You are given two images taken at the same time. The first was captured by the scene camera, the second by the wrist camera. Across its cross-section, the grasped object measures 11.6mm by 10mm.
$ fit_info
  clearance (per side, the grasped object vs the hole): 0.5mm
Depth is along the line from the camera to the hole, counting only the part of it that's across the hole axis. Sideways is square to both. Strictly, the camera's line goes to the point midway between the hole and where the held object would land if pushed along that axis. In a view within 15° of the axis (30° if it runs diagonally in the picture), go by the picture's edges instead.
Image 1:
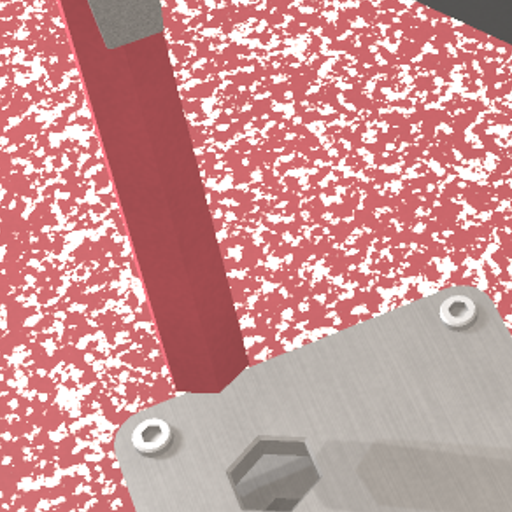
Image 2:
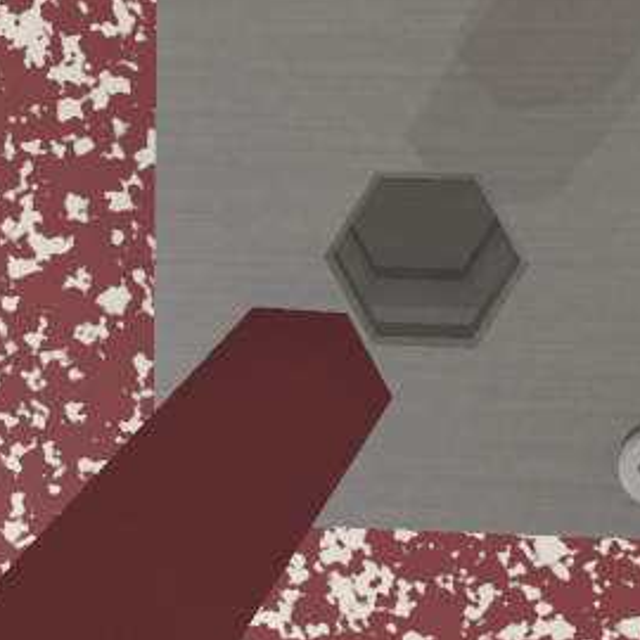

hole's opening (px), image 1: [274, 473]
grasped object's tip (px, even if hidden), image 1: [207, 366]
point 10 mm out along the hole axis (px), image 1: [264, 435]
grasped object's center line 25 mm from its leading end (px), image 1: [170, 233]
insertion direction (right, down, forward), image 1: [-0.02, 0.69, 0.73]
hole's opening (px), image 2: [426, 259]
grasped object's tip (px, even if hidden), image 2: [299, 388]
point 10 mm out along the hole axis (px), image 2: [429, 296]
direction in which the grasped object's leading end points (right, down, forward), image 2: [0.28, -0.11, 0.95]
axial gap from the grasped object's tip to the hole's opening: 18.8 mm
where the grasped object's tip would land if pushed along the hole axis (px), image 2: [306, 312]
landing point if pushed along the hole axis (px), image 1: [229, 439]

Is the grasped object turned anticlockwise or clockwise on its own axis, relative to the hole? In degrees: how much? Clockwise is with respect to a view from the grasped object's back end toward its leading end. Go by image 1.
0 deg

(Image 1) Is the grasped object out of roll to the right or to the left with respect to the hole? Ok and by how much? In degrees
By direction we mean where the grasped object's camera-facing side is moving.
0 deg

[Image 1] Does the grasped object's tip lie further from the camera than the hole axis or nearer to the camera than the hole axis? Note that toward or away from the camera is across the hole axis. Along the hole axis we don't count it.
further

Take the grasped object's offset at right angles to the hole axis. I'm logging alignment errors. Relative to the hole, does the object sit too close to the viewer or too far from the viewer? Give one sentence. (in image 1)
It sits too far from the viewer.

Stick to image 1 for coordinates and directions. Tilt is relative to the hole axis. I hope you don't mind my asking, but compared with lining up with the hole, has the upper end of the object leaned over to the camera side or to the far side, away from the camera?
Far side
